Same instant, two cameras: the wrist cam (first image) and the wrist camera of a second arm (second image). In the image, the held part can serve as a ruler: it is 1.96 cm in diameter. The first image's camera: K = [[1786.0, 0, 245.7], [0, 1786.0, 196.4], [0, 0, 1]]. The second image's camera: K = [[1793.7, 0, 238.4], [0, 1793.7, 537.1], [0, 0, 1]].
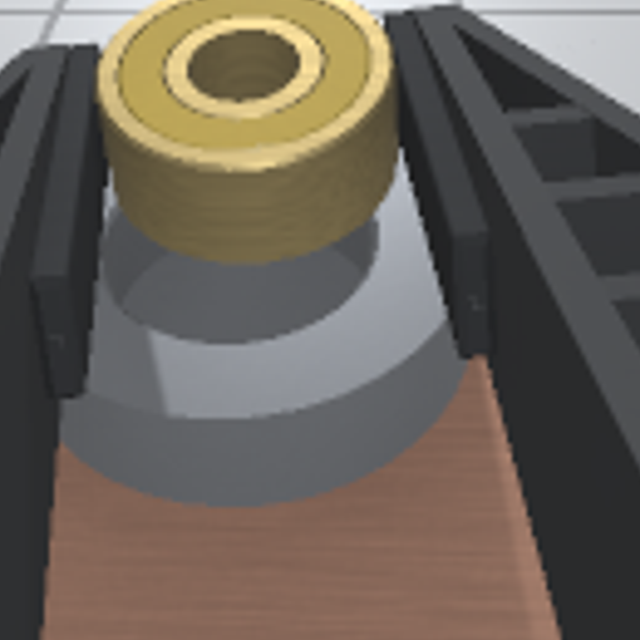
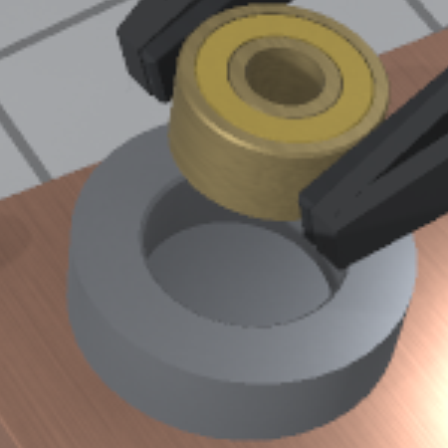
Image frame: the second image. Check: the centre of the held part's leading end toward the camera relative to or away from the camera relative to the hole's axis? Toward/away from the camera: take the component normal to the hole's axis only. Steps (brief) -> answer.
The second image: leading end at (270,142), hole at (245,242)
The first image: leading end at (254,160), hole at (236,240)
Let g be the gap along the axis, d the offset away from the second image's camera, and s the offset to the right in the second image
s ≈ 0.6 mm
In the second image it looks 9.6 mm out along the axis: 0.66 g + 0.75 d = 9.6
In the first image it looks 5.2 mm out along the axis: 0.73 g - 0.54 d - 0.43 s = 5.2
Solving: g = 10.3 mm, d = 3.8 mm
So: Away
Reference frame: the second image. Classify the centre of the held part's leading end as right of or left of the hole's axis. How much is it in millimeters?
0.6 mm right
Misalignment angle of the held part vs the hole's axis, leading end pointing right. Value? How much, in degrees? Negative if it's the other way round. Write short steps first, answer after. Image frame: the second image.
Leading end at (270,142)
10 mm back along its center line: (288,62)
If it were straight, that would be at (286,63)
The difference has a component of 1.7 px right
At about 11.17 px/mm, that's 1.7 / 11.17 = 0.2 mm
Its rear end leans asin(0.2 / 10) = 1° that way, so its leading end points left
So: -1
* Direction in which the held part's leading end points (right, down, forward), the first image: [0.08, 0.72, 0.69]
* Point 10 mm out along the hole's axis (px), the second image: (258,171)
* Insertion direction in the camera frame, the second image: [-0.12, 0.52, 0.85]
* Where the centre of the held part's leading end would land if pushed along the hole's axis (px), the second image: (256,216)
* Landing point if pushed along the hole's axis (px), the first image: (265,268)
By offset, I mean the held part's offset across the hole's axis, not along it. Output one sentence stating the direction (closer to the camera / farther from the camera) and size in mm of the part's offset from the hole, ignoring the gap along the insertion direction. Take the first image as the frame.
The part is 3.3 mm closer to the camera.
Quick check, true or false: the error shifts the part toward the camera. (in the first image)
True
